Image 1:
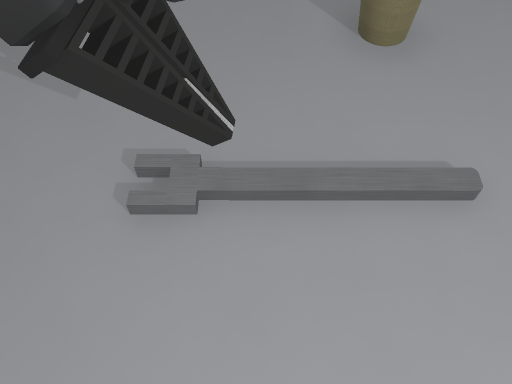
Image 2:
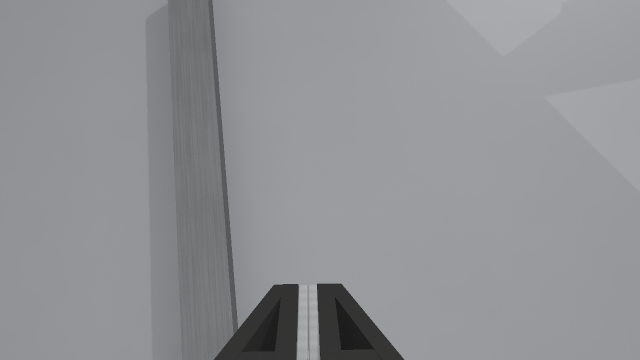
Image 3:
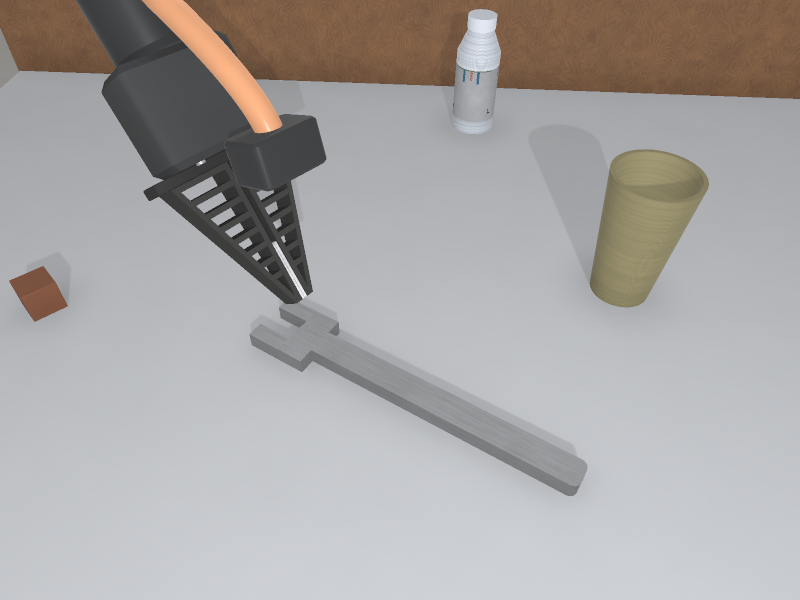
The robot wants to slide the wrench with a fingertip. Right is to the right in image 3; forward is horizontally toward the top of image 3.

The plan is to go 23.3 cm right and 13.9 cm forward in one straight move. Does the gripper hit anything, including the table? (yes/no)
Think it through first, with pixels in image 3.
Path of the gripper's tip: [299, 297] to [631, 171]
Height above the table: 10.9 cm to 10.9 cm
After 24.1 cm, a finger hits the cup at [612, 177].
Answer: yes
